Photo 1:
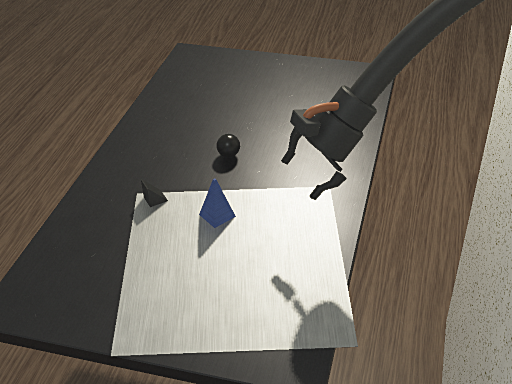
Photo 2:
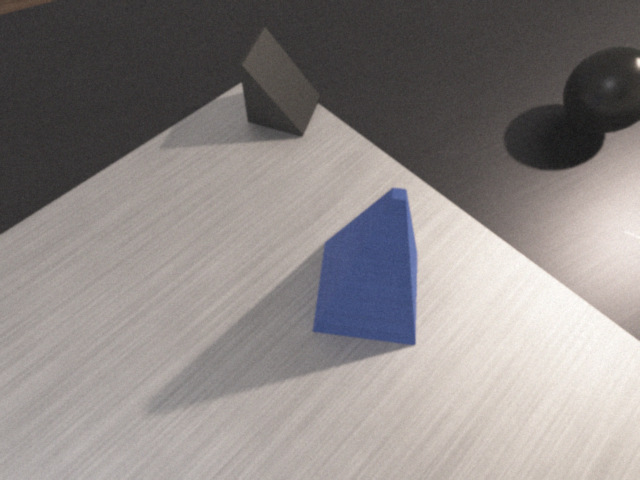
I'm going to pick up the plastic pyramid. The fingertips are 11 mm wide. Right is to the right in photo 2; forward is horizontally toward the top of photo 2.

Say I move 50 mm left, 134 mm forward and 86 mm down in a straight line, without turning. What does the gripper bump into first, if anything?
Nothing
